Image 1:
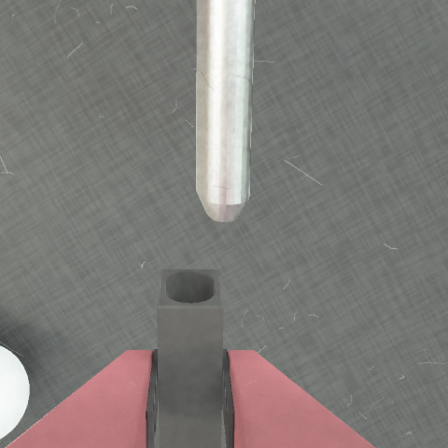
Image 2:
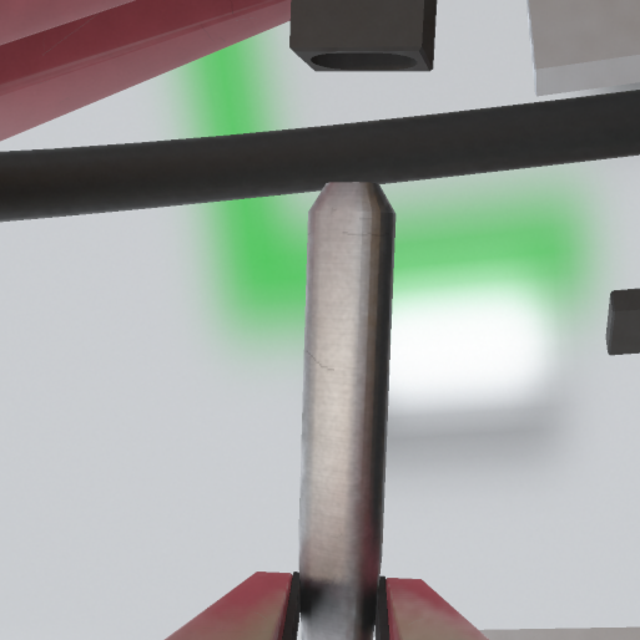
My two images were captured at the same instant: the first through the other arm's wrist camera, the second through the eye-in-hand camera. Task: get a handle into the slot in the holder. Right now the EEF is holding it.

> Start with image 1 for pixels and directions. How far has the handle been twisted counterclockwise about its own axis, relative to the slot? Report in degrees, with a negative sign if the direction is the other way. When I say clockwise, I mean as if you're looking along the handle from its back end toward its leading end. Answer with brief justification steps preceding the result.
Across its leading end, its midline runs from (208, 216) to (234, 213)
Matched to the slot, that would run from (208, 215) to (235, 215)
So it's rolled about 16° counterclockwise
Answer: 16

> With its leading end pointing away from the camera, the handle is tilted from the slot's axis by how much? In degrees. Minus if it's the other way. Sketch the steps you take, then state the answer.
Leading end at (221, 215)
30 mm back along its center line: (224, 45)
If it were straight, that would be at (224, 45)
The difference has a component of 0.2 px farther from the camera
At about 0.55 px/mm, that's 0.2 / 0.55 = 0.4 mm
Its back end leans asin(0.4 / 30) = 1° that way, so its leading end points closer to the camera
Answer: -1

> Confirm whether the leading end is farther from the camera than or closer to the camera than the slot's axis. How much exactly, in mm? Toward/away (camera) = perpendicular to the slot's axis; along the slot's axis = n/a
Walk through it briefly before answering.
Image 1: leading end at (221, 215), slot at (190, 286)
Image 2: leading end at (352, 183), slot at (363, 61)
Let g be the gap along the axis, d the offset away from image 1's camera, and s the offset to the right in image 1
s ≈ 5.8 mm
In image 1 it looks 12.8 mm out along the axis: 0.9 g + 0.43 d - 0.01 s = 12.8
In image 2 it looks -0.7 mm across the axis (right is positive): 0.98 d + 0.18 s = -0.7
Solving: g = 15.1 mm, d = -1.8 mm
Answer: Closer, 1.8 mm

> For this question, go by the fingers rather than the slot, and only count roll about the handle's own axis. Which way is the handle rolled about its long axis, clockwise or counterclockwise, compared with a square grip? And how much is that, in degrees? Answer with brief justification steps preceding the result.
Across its leading end, its midline runs from (208, 216) to (234, 213)
Square in the fingers, that would run from (208, 214) to (235, 216)
So it's rolled about 27° counterclockwise
Answer: Counterclockwise, 27°

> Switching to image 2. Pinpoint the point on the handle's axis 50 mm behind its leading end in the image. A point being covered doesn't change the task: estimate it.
(340, 533)

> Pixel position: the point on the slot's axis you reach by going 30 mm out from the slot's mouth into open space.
(353, 293)

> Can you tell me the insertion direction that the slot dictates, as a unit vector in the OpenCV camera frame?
[0.05, -0.99, -0.12]

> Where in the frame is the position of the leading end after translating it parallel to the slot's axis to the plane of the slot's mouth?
(357, 71)

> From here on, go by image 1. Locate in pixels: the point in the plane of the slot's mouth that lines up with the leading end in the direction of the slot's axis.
(220, 290)

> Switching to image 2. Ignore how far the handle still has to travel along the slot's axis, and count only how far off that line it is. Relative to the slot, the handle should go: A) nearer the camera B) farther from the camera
A

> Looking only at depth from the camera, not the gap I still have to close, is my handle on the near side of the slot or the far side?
It's on the far side.

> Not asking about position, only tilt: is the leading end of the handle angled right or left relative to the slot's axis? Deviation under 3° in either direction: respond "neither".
neither
